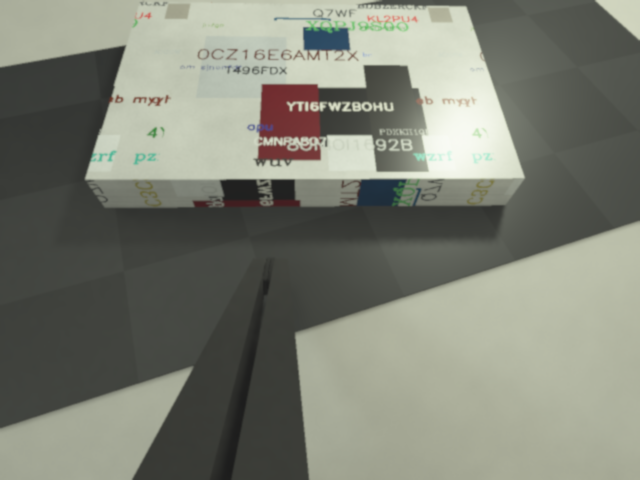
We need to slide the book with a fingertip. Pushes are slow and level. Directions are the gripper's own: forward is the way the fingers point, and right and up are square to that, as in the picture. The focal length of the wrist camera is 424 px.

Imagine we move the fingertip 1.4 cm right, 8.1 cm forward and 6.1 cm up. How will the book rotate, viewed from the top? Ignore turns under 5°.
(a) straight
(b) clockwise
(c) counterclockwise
a

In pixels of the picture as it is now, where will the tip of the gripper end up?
(303, 94)

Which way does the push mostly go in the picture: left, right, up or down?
up
